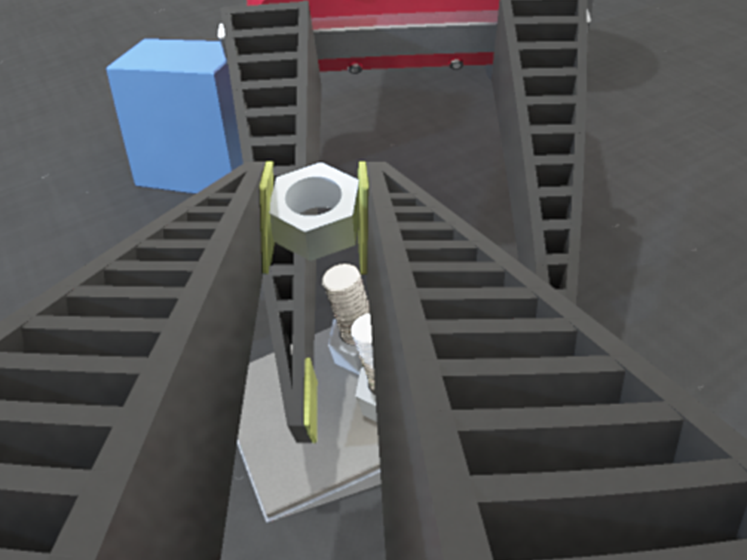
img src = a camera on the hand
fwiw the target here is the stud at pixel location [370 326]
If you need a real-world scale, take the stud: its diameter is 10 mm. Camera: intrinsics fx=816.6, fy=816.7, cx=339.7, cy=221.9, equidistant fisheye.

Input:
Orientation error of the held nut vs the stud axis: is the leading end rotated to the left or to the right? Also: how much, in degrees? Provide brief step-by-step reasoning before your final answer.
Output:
Leading end at [318, 226]
10 mm back along its center line: [312, 189]
If it were straight, that would be at [304, 186]
The difference has a component of 6.5 px to the right
At about 5.31 px/mm, that's 6.5 / 5.31 = 1.2 mm
Its rear end leans asin(1.2 / 10) = 7° that way, so its leading end points to the left
Answer: 7° left

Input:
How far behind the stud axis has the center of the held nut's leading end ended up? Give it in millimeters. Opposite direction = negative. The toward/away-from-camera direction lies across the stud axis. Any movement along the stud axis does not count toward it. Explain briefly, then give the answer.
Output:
Leading end at [318, 226], stud at [370, 326]
Gap along the axis ≈ 43.0 mm
Pushed straight on, it lands at [366, 368]
Its miss has a component of 38.6 px toward the viewer
Scale that way ≈ 3.03 px/mm
Offset = 38.6 / 3.03 = 12.7 mm
Answer: -12.7

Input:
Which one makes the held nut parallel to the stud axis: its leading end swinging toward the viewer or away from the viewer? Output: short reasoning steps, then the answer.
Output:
Leading end at [318, 226]
10 mm back along its center line: [312, 189]
If it were straight, that would be at [304, 186]
The difference has a component of 4.8 px toward the viewer
At about 2.96 px/mm, that's 4.8 / 2.96 = 1.6 mm
Its rear end leans asin(1.6 / 10) = 9° that way, so its leading end points away from the viewer
Answer: toward

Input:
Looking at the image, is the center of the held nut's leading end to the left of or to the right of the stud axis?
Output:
left
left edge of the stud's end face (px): [352, 332]
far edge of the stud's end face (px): [366, 313]
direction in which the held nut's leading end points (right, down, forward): [0.09, 0.69, 0.71]
